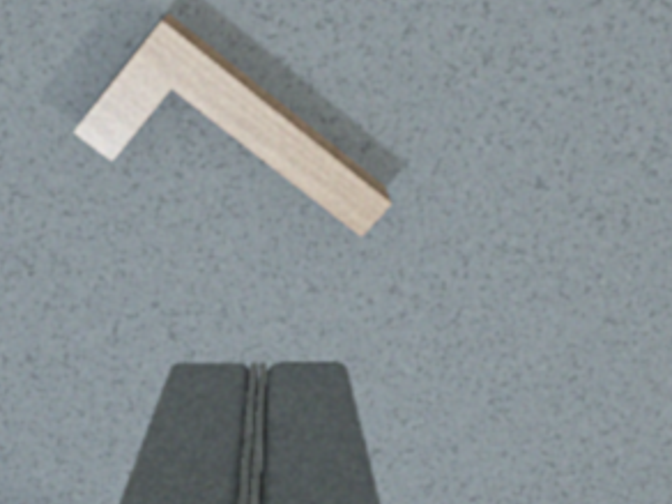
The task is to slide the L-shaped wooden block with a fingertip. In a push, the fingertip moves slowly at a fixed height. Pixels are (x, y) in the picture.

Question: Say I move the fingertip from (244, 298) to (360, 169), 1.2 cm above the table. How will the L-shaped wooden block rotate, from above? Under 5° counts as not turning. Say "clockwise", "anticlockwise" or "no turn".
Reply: anticlockwise
